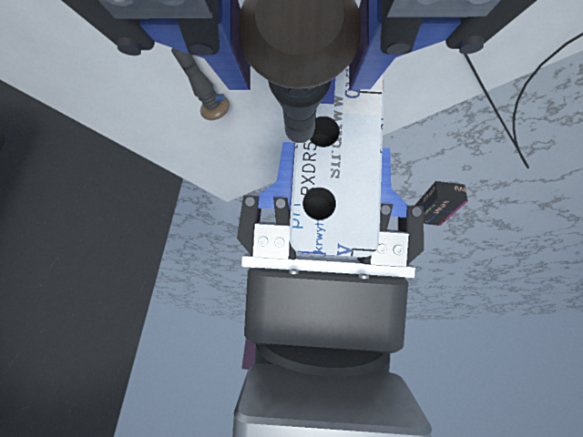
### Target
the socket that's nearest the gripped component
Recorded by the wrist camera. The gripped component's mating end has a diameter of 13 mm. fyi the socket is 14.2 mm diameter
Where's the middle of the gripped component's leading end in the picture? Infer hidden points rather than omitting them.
(299, 129)
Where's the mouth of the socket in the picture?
(323, 131)
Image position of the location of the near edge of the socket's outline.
(322, 146)
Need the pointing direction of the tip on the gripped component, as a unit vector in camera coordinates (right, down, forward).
[0.01, 0.11, 0.99]
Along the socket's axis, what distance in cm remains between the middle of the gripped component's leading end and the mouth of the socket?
0.49 cm
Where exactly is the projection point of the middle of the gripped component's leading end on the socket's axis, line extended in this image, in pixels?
(324, 127)
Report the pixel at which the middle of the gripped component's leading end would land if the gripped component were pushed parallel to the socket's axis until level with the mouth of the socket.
(299, 133)
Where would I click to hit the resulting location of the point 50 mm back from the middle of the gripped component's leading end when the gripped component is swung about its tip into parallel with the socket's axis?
(299, 61)
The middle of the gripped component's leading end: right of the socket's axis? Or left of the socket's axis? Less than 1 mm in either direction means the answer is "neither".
left
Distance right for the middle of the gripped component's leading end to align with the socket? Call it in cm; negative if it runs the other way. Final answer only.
1.07
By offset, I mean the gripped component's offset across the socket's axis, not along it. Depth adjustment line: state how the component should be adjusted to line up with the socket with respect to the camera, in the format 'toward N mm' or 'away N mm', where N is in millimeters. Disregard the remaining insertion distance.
away 2.0 mm
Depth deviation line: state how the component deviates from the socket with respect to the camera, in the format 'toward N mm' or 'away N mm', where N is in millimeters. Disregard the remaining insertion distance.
toward 2.0 mm
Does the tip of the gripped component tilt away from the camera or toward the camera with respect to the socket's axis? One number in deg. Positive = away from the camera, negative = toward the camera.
1
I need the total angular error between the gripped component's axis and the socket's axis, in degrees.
1°
